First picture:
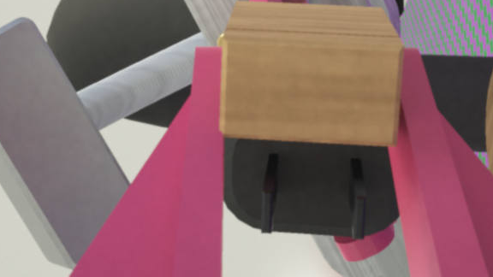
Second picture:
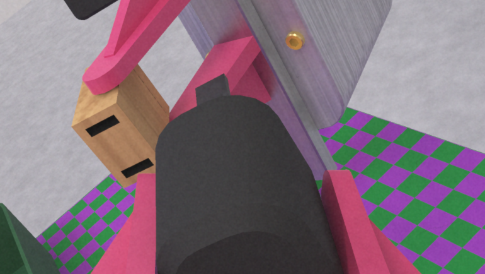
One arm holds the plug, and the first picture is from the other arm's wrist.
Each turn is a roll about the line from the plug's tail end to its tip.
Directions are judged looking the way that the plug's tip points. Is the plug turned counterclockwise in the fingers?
yes
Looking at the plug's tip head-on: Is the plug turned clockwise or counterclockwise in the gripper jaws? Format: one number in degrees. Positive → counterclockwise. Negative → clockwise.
-30
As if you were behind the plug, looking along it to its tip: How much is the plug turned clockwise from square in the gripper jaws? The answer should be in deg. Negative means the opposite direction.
-30
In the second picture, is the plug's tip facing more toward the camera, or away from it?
away
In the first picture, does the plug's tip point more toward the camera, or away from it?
toward
